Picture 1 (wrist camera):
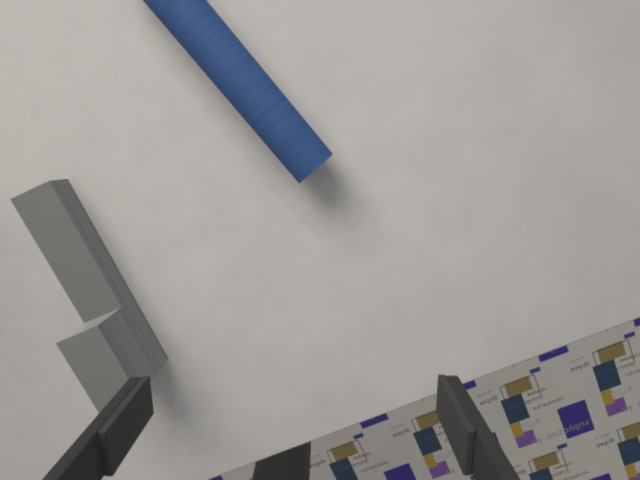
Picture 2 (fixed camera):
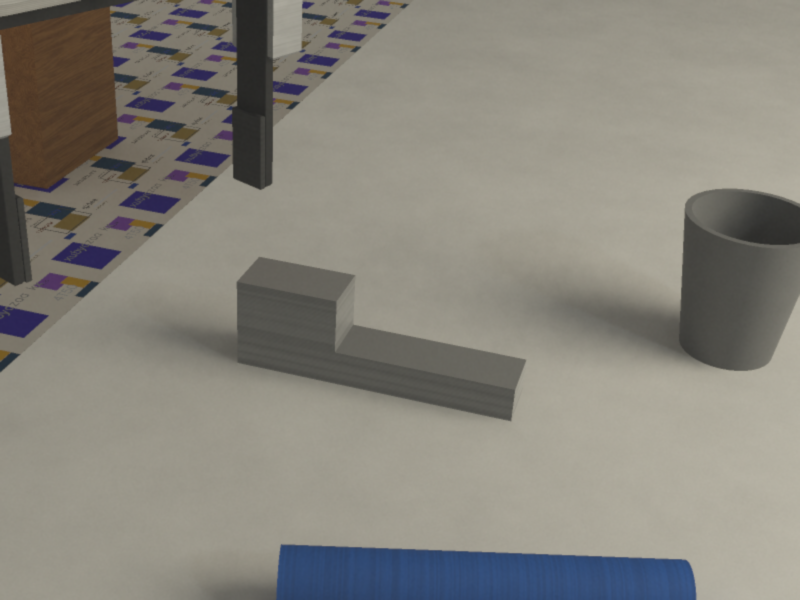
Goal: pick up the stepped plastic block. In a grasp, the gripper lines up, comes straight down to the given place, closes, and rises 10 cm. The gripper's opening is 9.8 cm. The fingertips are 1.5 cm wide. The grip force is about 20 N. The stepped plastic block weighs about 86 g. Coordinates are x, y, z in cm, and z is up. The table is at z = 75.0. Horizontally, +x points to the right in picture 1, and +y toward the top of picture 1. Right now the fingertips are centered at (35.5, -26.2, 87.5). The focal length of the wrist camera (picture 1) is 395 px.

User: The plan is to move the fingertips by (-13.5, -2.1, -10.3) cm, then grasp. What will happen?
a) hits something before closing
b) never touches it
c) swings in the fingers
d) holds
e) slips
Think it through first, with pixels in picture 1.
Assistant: Open fingertips: (7, 323) and (166, 322)
Their height above the table: 2.2 cm
Way in: clear.
The fingers overlap it by 2.2 cm from their tips.
Width at the pads: 2.9 cm
Once gripped, the pads press on it about 10° from head-on.
Weight: about 86 g
Center of mass: (100, 311), 0.7 cm horizontally from the middle of where it's gripped
The pads can hold that.
Answer: d

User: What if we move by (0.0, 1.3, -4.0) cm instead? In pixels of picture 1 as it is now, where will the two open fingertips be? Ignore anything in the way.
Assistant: (188, 314) and (412, 312)

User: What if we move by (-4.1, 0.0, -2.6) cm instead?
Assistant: (79, 355) and (317, 354)
